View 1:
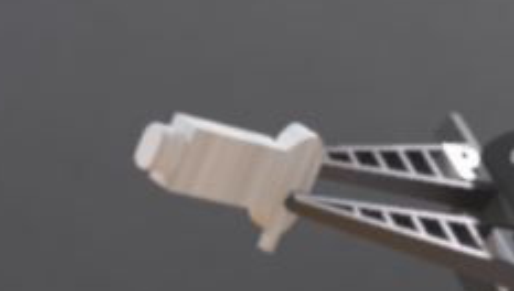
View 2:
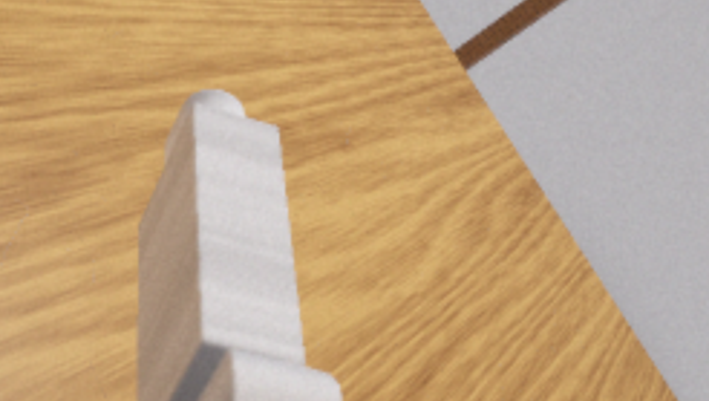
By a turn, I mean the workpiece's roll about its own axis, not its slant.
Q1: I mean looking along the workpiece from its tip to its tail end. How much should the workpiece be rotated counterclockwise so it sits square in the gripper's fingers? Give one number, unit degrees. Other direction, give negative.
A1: -22
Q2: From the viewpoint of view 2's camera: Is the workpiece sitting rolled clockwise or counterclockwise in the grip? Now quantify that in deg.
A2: 22 deg clockwise
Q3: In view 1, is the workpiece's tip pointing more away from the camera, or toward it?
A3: toward
